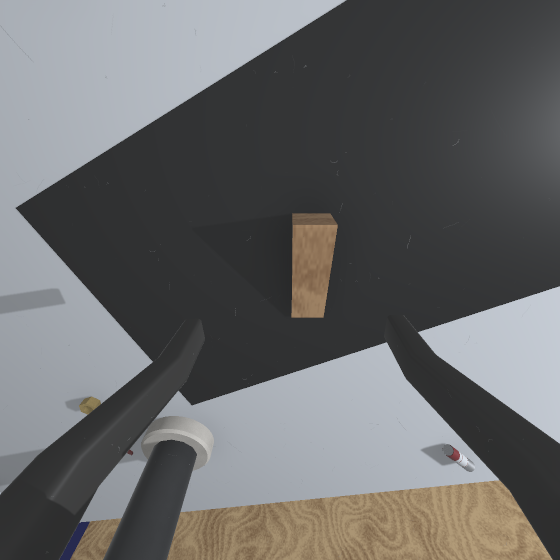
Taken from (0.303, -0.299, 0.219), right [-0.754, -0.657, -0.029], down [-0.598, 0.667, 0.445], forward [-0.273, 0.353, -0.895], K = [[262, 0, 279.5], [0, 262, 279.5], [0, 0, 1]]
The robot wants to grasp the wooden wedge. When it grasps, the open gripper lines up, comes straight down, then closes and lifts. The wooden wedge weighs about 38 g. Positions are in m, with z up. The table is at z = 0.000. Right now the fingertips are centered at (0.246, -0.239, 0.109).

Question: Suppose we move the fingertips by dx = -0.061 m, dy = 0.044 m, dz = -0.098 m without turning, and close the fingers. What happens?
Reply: The fingers miss it, and close on air.
